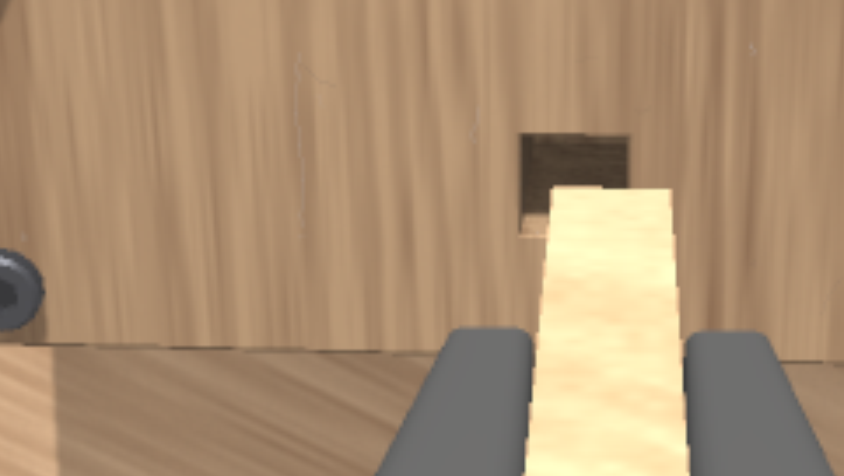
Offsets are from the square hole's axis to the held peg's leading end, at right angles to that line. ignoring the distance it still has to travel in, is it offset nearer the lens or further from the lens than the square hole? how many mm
nearer the lens, 3 mm

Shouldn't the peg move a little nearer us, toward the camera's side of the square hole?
No

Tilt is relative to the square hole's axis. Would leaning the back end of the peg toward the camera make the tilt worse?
Yes

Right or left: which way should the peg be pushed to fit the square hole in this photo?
It should be pushed to the left.
